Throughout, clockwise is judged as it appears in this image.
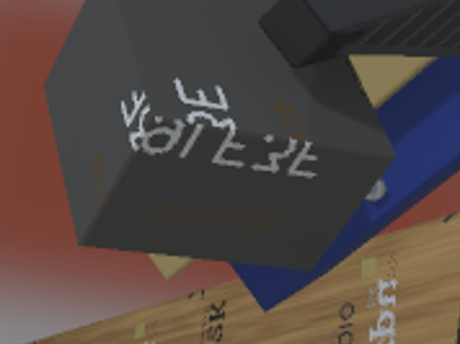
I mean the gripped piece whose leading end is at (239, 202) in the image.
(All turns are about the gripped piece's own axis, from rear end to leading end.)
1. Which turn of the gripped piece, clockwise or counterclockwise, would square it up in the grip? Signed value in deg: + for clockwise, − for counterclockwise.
16
